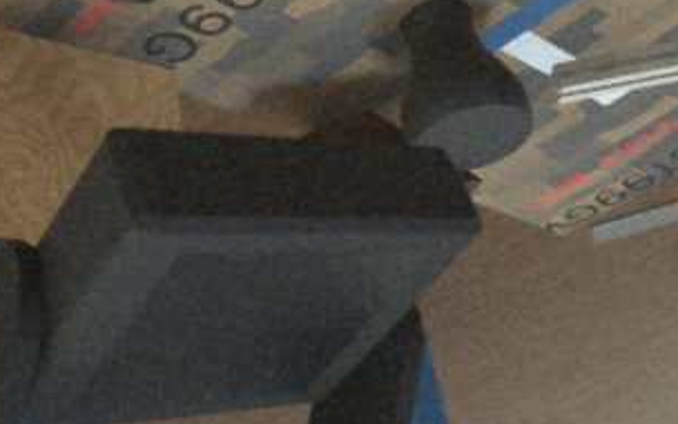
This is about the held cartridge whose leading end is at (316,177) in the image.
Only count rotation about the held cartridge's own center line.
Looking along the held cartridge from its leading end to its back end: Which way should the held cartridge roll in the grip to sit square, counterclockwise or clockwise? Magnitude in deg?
Clockwise, 7 deg

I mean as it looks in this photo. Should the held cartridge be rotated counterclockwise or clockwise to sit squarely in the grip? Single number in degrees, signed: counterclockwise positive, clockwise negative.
-7
